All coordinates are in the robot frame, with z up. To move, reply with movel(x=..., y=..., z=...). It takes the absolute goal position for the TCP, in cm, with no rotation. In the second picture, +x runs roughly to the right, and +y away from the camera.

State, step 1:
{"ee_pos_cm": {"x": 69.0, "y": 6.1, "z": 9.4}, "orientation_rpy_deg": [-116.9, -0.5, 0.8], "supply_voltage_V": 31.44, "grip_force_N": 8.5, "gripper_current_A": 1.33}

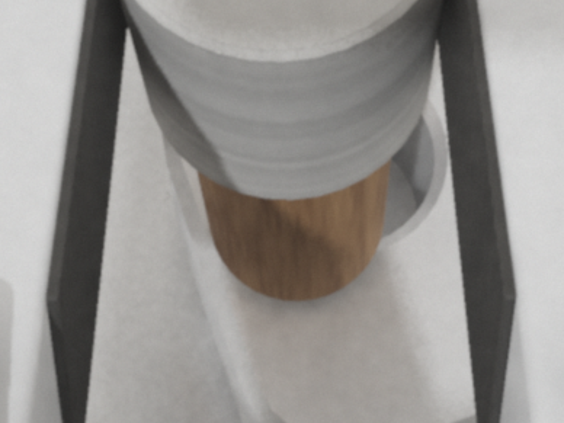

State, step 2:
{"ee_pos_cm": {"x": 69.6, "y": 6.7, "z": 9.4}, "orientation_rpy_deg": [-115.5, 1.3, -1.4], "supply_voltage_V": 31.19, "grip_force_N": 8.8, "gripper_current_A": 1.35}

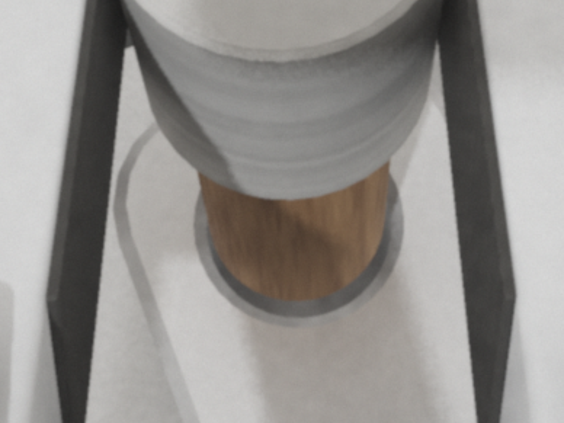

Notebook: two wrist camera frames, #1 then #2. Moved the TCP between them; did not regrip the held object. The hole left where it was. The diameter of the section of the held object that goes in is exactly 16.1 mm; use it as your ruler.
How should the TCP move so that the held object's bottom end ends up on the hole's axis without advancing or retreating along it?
movel(x=69.6, y=6.7, z=9.4)
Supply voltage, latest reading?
31.19 V
